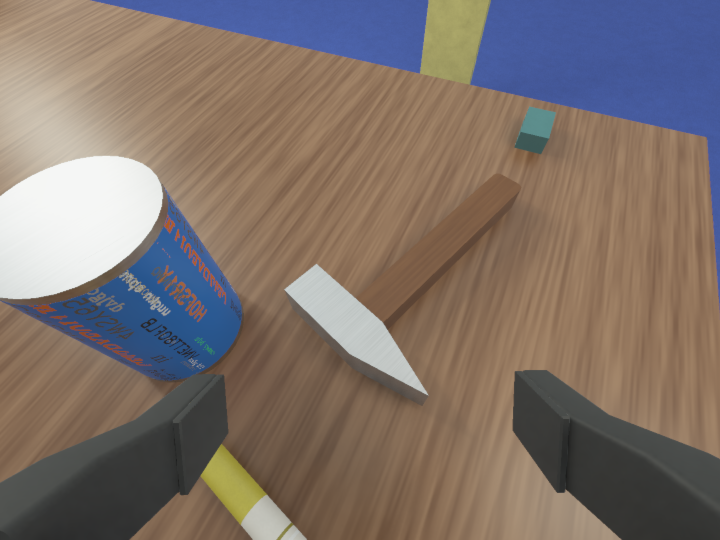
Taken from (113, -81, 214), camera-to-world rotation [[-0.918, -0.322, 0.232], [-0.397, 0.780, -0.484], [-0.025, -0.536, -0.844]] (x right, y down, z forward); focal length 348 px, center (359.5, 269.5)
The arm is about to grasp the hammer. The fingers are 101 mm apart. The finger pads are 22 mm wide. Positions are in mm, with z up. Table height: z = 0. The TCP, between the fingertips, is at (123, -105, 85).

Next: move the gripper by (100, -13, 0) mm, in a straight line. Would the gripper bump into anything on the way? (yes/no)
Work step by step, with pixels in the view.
Path of the gripper's tip: (368, 402) to (170, 279)
Height above the table: 85 mm to 85 mm
After 50 mm, a finger hits the can at (101, 310).
Answer: yes

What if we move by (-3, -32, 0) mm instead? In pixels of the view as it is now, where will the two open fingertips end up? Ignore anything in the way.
(280, 330) and (536, 326)

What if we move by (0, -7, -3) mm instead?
(241, 386) and (513, 383)
